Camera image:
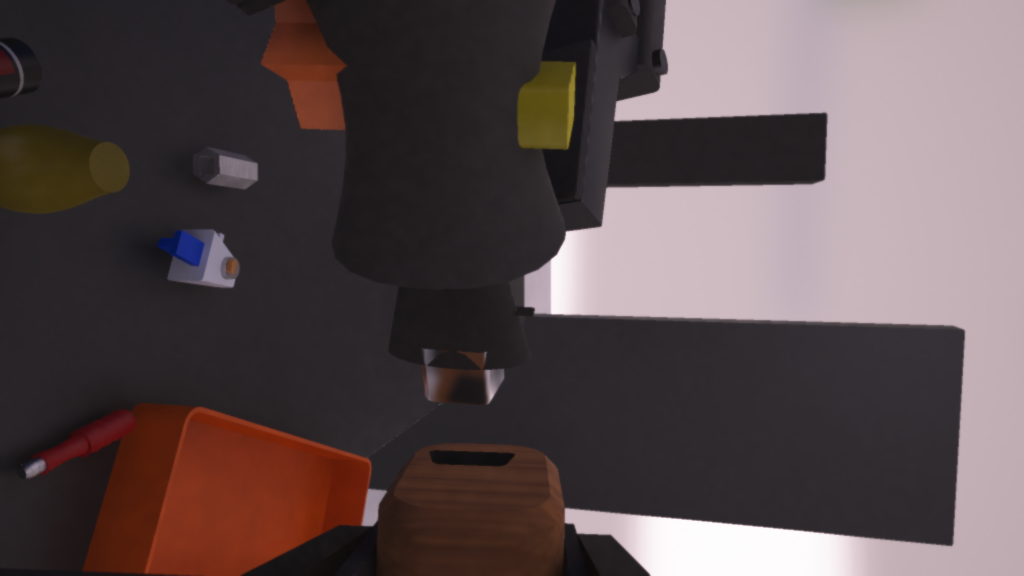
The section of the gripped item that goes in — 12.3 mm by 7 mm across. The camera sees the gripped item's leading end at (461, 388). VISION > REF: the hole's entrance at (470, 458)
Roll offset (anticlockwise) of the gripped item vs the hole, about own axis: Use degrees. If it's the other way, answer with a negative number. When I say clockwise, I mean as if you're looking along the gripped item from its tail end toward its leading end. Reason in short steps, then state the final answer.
Across its leading end, its midline runs from (424, 385) to (499, 391)
Matched to the hole, that would run from (423, 388) to (499, 388)
So it's rolled about 7° clockwise
=> -7
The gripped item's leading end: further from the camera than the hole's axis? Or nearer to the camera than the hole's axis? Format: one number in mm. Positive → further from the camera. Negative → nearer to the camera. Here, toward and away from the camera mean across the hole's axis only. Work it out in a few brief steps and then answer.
Leading end at (461, 388), hole at (470, 458)
Gap along the axis ≈ 9.1 mm
Pushed straight in, it lands at (459, 448)
Its miss has a component of 9.4 px further from the camera
Scale that way ≈ 1.8 px/mm
Offset = 9.4 / 1.8 = 5.2 mm
=> 5.2
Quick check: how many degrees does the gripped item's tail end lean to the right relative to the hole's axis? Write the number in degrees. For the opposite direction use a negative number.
-4
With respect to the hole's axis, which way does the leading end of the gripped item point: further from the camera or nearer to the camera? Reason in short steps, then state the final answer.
If it were straight, the gripped item would be seen about 80° from end-on
It's seen about 50° from end-on
Its tail end leans 80 - 50 = 30° nearer to the camera, so its leading end points further from the camera
=> further
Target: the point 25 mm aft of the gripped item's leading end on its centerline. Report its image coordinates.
(451, 242)
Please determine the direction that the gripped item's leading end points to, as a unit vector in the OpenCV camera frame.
[0.01, 0.85, 0.53]
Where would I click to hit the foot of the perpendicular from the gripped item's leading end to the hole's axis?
(472, 395)
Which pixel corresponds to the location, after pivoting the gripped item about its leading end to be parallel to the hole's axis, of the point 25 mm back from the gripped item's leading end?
(466, 223)
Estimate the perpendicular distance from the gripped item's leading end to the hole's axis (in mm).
5.5
